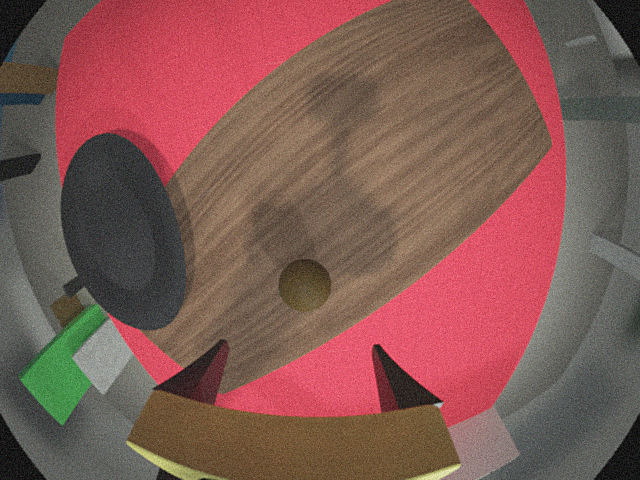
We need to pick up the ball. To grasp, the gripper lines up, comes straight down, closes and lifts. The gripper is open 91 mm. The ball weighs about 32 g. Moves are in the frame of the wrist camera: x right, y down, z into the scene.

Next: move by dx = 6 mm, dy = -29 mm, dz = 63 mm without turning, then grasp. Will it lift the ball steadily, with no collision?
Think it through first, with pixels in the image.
Open fingertips: (259, 283) and (364, 285)
Their height above the table: 28 mm
Way in: clear.
The fingers overlap it by 18 mm from their tips.
Width at the pads: 44 mm
Once gripped, the pads press on it about 10° from head-on.
Weight: about 32 g
Center of mass: (304, 285), 3 mm horizontally from the middle of where it's gripped
The pads can hold that.
Answer: Yes.

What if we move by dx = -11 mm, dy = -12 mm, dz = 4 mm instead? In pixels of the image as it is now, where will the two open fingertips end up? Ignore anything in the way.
(214, 323) and (355, 329)

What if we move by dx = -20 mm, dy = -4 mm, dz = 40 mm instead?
(224, 316) and (336, 321)

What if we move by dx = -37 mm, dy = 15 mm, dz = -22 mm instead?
(167, 369) and (311, 391)

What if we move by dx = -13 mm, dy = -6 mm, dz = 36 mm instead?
(229, 316) and (345, 321)

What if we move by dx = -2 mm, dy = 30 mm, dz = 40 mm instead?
(247, 355) and (356, 359)

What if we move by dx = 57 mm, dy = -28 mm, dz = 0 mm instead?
(316, 307) and (455, 300)

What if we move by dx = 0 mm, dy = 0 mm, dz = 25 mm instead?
(240, 330) and (364, 333)

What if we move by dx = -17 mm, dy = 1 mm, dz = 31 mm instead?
(222, 326) and (340, 332)
